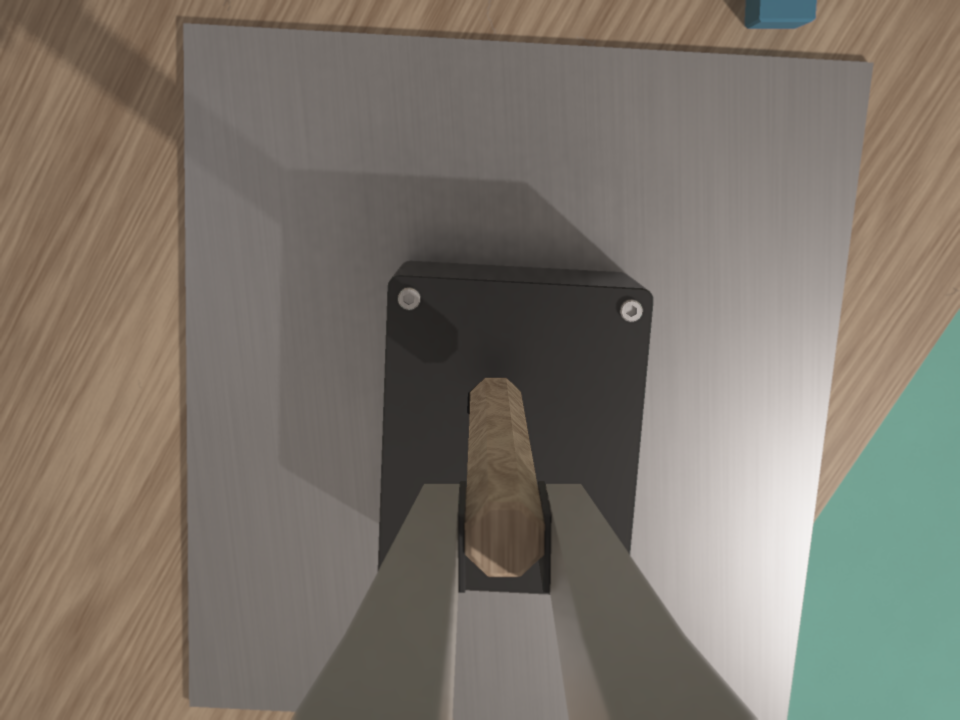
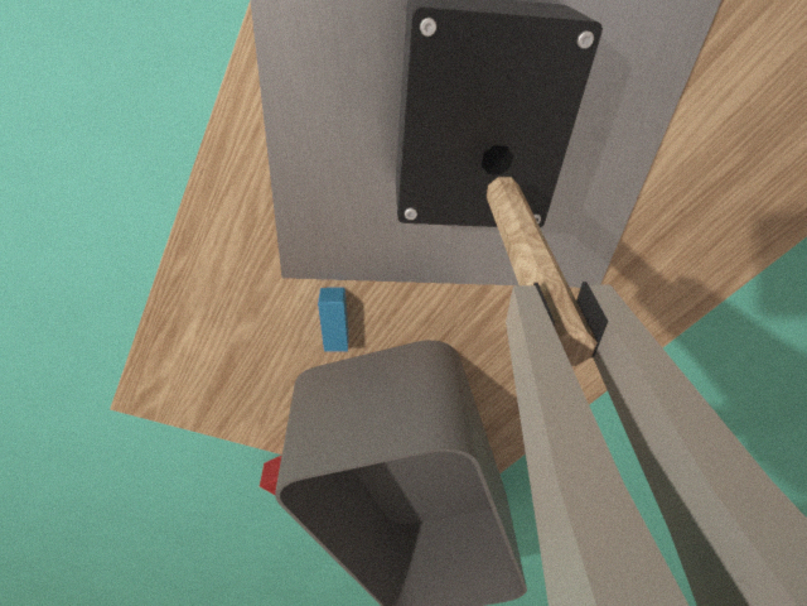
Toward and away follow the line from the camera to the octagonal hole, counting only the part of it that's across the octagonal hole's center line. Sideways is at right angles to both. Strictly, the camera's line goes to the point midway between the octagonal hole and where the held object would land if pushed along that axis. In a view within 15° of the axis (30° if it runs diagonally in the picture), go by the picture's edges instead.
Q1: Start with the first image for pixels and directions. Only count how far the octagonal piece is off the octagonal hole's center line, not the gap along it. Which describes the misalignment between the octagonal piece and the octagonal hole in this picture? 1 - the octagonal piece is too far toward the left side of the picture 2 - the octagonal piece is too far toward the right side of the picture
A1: 2

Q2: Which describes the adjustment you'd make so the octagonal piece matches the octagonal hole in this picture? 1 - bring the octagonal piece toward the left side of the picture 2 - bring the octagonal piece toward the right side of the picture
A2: 1

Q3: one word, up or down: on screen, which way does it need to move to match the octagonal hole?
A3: down

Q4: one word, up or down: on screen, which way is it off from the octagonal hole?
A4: up
